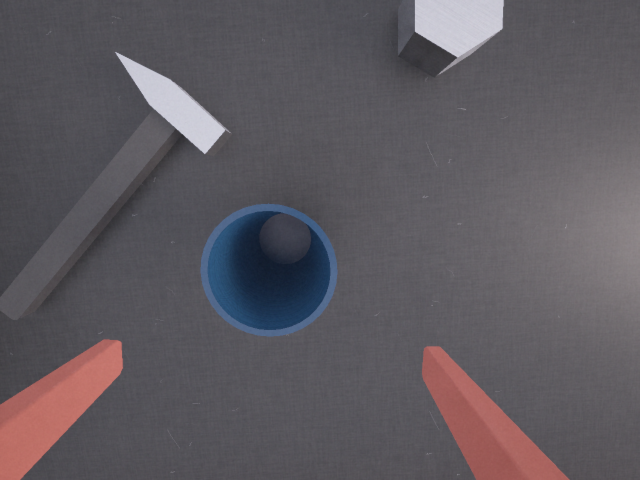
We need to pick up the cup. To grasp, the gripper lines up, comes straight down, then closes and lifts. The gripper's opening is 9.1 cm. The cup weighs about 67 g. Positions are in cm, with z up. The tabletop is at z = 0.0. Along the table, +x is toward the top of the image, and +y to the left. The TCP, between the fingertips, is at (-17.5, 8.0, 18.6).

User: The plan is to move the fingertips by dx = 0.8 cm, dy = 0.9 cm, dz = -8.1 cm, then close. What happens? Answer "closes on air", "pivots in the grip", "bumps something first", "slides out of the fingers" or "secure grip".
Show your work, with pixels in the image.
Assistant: Open fingertips: (185, 265) and (359, 269)
Their height above the table: 10.5 cm
Way in: clear.
The fingers overlap it by 0.6 cm from their tips.
Width at the pads: 6.8 cm
Once gripped, the pads press on it head-on.
Weight: about 67 g
Center of mass: (279, 250), 0.1 cm horizontally from the middle of where it's gripped
The pads can hold that.
Answer: secure grip
